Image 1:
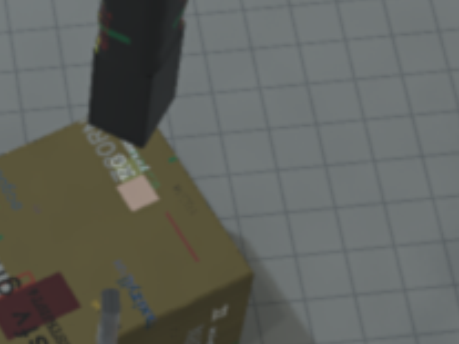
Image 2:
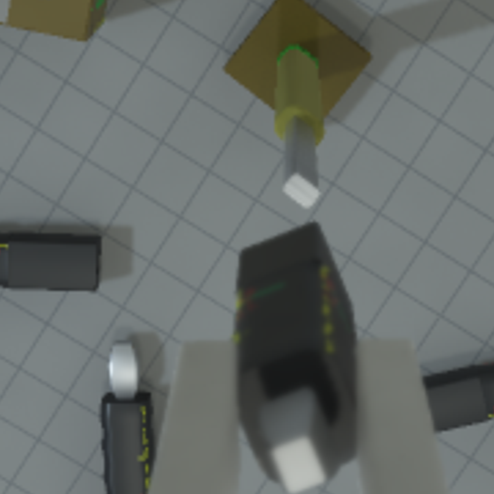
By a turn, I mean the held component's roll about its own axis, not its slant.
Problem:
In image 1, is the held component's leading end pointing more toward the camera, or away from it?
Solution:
away

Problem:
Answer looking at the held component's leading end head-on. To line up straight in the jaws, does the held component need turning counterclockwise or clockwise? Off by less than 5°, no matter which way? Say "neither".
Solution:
counterclockwise

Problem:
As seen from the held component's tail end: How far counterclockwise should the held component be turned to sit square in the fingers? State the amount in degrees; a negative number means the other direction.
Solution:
-21

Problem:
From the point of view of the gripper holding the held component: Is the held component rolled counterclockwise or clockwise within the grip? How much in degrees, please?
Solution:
21° counterclockwise

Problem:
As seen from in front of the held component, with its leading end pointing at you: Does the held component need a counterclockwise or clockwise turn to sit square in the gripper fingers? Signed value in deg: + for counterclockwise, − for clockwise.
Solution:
21
